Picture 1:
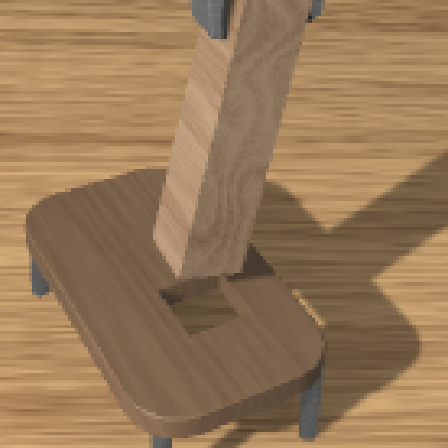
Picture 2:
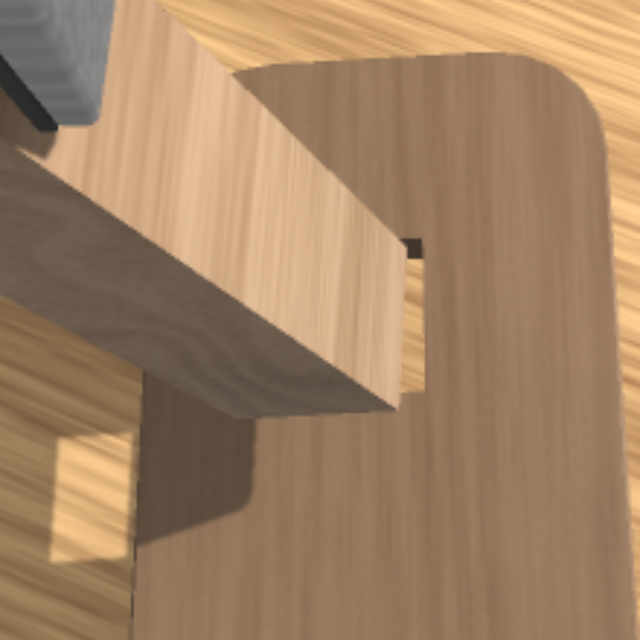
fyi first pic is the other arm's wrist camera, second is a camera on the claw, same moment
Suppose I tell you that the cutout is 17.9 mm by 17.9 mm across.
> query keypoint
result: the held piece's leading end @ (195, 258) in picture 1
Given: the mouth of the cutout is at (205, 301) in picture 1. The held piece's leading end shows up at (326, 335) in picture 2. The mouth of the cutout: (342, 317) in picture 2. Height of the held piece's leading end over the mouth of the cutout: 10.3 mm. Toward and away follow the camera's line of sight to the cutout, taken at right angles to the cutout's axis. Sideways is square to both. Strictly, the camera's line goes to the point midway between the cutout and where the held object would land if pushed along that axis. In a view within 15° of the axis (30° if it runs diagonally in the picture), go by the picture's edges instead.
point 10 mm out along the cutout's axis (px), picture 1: (206, 271)
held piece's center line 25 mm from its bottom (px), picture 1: (216, 174)
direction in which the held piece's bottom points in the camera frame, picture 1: [-0.22, 0.90, 0.37]
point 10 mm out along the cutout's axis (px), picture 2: (325, 287)
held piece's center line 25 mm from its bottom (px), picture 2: (215, 254)
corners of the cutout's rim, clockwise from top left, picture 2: (262, 247), (422, 237), (424, 390), (259, 401)
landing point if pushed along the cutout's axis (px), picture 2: (344, 364)
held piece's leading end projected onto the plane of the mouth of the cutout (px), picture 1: (194, 289)
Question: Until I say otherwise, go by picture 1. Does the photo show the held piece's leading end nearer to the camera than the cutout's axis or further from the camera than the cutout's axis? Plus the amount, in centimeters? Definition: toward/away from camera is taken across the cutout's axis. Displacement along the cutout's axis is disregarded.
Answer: 0.46 cm further
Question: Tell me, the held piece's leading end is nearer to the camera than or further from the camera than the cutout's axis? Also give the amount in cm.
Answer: 0.46 cm further
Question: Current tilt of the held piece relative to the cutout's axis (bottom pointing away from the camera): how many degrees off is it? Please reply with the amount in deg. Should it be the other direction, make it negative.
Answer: -6
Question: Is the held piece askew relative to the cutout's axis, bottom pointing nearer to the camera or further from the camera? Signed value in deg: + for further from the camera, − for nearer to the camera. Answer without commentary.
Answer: -6
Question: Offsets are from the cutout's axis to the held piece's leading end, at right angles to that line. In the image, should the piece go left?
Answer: No
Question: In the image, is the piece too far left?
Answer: Yes
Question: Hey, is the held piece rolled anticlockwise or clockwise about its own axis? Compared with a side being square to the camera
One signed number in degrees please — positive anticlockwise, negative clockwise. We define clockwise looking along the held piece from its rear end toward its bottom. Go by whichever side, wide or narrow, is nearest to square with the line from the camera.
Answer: 32
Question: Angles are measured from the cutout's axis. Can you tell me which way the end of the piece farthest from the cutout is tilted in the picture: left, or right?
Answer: Right
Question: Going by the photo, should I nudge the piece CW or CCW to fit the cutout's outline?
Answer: Nudge it 4° CCW.
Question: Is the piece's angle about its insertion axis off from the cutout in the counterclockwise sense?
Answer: No.
